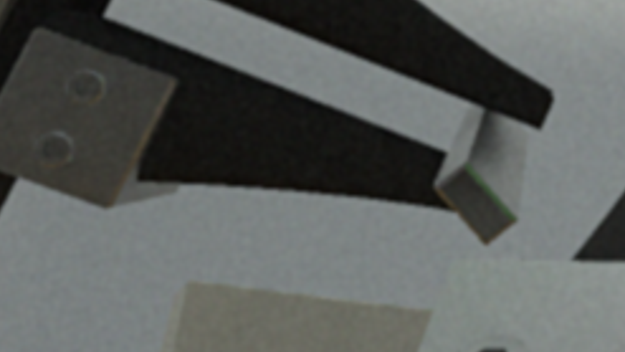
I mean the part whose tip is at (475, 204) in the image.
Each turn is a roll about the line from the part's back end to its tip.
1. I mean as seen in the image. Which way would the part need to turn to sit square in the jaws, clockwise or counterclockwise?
counterclockwise
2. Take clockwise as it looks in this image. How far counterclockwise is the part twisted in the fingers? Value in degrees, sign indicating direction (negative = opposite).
-27
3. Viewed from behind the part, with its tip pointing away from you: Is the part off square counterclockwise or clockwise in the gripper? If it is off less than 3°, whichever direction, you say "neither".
counterclockwise
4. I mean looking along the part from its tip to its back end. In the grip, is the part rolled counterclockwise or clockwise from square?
clockwise
